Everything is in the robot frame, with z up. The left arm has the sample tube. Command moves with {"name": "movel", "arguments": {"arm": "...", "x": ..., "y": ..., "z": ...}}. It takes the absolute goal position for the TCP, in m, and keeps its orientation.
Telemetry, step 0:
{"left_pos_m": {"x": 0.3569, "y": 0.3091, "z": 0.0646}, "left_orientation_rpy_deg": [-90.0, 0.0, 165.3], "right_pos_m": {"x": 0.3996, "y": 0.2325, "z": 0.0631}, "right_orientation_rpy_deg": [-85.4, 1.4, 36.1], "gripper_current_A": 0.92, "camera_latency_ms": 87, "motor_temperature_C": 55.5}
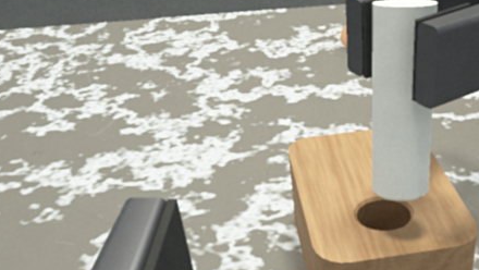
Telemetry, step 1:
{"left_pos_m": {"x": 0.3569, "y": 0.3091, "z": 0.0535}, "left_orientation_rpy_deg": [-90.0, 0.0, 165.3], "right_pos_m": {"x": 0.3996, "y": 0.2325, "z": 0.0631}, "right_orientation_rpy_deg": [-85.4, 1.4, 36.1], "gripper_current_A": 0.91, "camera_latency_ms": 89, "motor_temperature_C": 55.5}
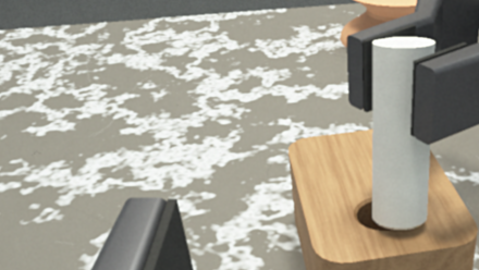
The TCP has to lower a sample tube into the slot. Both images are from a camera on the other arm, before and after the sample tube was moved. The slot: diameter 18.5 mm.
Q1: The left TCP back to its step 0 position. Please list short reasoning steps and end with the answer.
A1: Now at {"x": 0.3569, "y": 0.3091, "z": 0.0535}
Move by {"x": 0.0000, "y": 0.0000, "z": 0.0111}
x: 0.3569 + 0.0000 = 0.3569
y: 0.3091 + 0.0000 = 0.3091
z: 0.0535 + 0.0111 = 0.0646
Final answer: {"name": "movel", "arguments": {"arm": "left", "x": 0.3569, "y": 0.3091, "z": 0.0646}}
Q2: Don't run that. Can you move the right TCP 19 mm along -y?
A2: {"name": "movel", "arguments": {"arm": "right", "x": 0.3996, "y": 0.2135, "z": 0.0631}}
